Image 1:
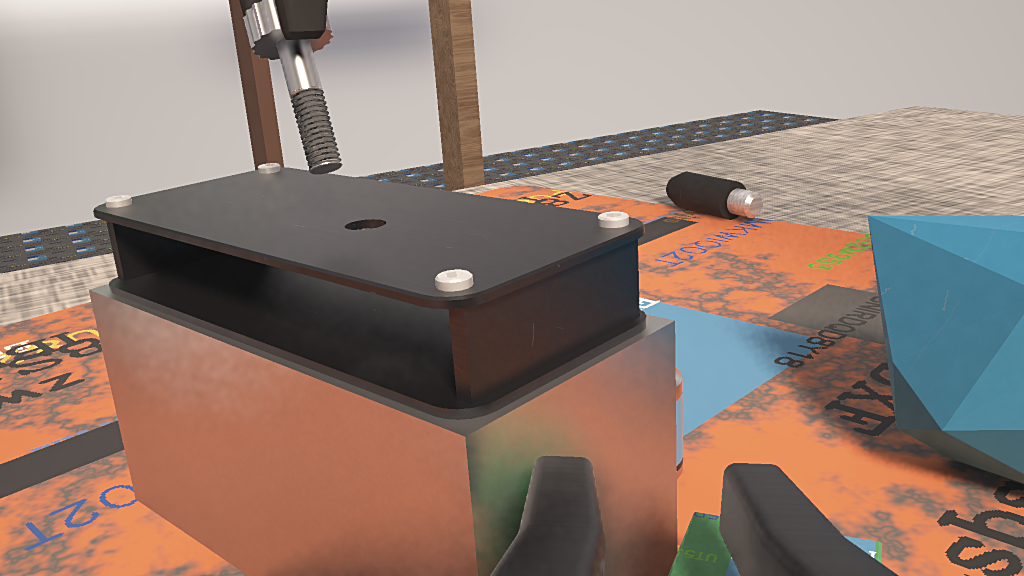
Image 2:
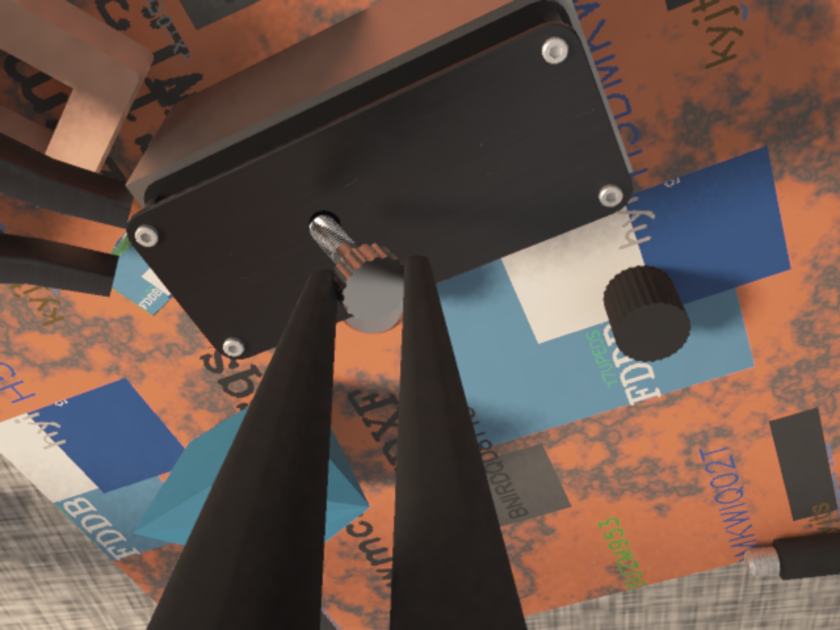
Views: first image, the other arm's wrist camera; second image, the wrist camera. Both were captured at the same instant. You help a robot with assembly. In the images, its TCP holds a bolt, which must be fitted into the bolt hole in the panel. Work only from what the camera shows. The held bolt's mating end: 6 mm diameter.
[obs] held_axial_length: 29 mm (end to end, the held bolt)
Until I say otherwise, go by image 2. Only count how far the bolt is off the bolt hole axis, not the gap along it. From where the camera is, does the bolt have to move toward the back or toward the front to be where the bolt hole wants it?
back
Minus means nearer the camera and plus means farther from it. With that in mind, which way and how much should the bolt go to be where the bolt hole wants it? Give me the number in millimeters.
+5.5 mm
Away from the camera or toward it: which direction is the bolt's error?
Toward the camera.
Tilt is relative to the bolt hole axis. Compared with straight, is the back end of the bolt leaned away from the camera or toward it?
Toward the camera
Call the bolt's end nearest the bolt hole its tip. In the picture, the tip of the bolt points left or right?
left
